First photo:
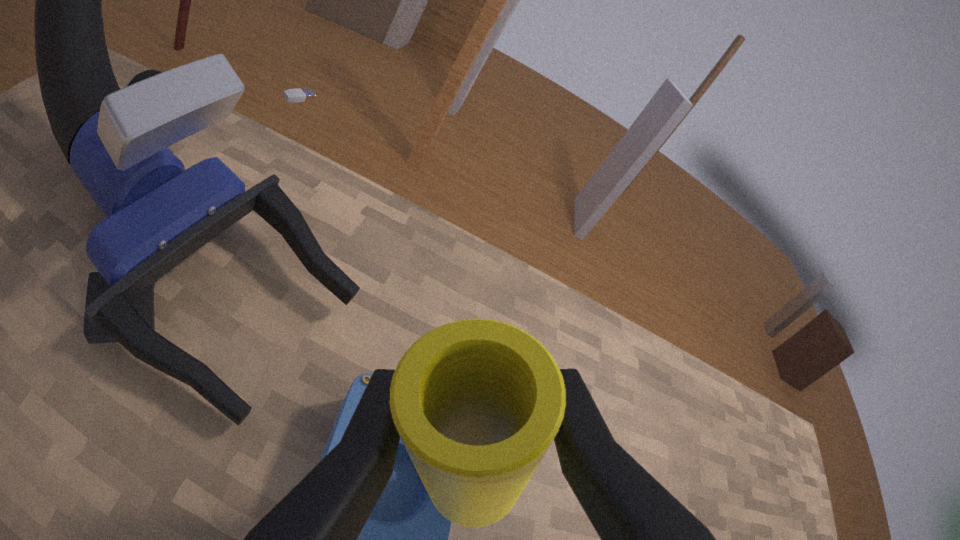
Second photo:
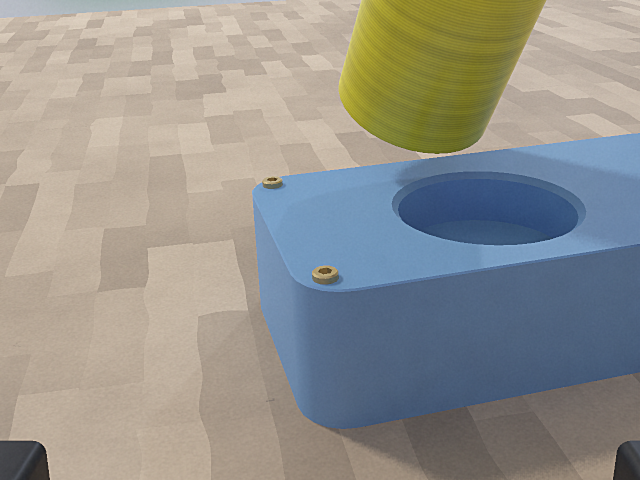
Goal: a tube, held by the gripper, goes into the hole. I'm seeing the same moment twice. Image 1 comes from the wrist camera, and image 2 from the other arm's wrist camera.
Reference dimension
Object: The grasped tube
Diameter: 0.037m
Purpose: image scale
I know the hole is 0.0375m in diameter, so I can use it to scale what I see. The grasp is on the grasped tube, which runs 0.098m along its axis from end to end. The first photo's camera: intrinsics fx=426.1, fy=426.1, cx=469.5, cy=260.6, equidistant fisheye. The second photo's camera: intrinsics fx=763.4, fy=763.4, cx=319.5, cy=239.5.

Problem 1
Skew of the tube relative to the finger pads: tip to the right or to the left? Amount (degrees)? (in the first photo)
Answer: 0 degrees
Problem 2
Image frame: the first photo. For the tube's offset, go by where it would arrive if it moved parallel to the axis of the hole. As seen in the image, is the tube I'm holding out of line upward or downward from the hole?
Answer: downward
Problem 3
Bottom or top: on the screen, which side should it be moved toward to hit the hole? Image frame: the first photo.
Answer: top
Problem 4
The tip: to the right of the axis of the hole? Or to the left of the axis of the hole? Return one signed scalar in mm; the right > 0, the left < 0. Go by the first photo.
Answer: 33.0
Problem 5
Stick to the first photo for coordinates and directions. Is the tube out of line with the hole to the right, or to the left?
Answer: right
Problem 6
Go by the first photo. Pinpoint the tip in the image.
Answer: (474, 484)
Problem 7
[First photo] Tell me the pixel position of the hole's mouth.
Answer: (386, 478)
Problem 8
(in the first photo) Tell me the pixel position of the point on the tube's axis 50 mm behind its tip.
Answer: (475, 453)
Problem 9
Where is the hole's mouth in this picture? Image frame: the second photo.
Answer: (486, 204)
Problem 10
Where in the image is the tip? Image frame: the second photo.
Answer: (413, 101)
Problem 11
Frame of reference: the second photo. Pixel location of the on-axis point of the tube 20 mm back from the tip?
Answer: (439, 30)
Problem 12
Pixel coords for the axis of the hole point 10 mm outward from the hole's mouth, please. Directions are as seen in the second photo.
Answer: (489, 159)
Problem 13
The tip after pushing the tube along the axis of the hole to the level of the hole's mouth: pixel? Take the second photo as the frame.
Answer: (412, 158)
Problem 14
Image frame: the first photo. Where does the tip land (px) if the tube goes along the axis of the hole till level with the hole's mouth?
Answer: (459, 492)
